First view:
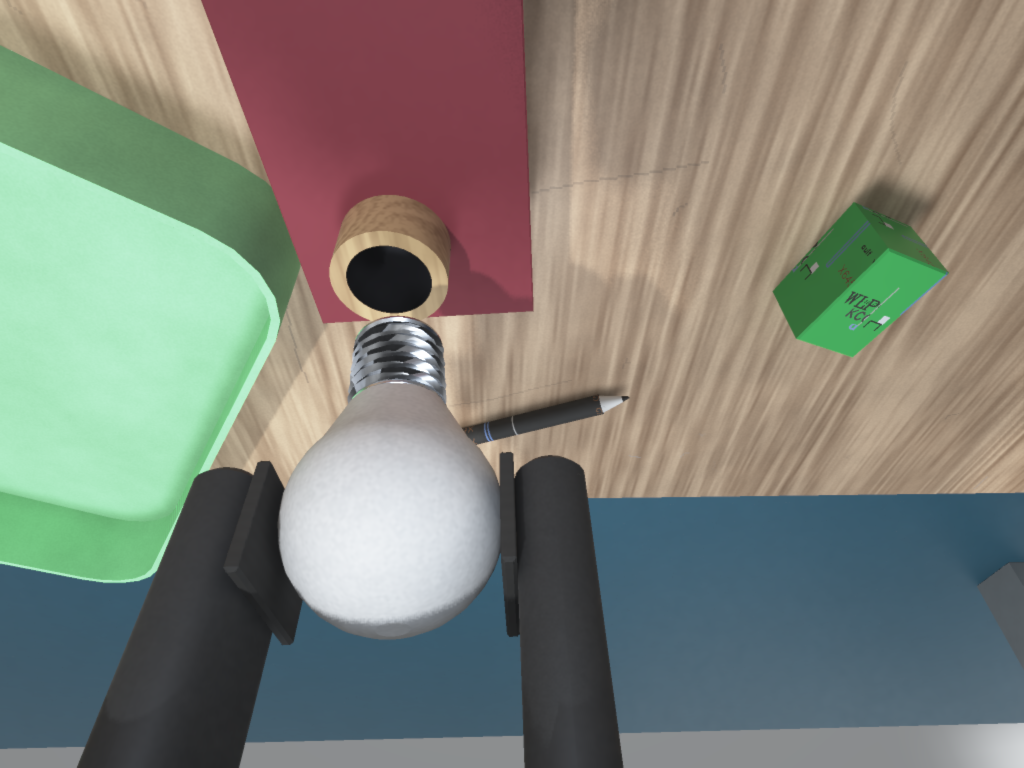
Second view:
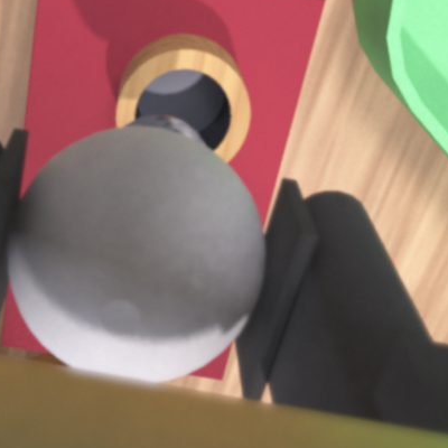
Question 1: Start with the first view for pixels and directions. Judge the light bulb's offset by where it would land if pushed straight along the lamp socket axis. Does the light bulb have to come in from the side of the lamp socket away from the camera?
No
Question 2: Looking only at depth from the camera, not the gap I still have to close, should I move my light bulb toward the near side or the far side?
Toward the far side.
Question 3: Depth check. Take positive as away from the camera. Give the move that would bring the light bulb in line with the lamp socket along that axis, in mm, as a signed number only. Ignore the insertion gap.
+3.0
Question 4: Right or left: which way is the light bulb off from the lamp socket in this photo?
It's off to the right.
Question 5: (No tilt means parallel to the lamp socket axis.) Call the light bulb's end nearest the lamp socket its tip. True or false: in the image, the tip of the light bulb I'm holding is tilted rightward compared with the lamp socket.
False
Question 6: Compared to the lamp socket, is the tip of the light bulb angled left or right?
Left.
